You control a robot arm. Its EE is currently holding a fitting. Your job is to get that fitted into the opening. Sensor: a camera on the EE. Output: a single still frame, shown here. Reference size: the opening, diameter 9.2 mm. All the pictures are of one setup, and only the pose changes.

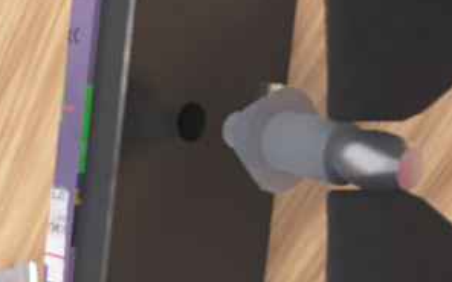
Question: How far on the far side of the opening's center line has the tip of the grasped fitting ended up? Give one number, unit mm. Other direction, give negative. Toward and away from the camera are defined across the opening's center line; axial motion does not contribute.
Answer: 4
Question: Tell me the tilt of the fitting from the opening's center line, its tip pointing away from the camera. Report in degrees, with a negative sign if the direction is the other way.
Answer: 14
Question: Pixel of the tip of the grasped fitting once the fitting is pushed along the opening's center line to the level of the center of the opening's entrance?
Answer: (202, 125)

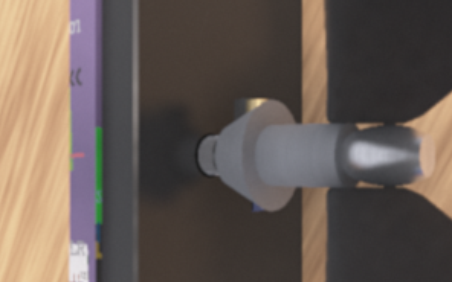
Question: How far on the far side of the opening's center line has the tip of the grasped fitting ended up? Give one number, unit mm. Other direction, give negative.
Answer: 0
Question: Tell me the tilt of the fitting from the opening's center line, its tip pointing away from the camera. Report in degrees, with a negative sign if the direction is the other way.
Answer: 0
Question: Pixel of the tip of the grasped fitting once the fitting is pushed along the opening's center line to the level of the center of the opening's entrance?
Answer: (210, 155)
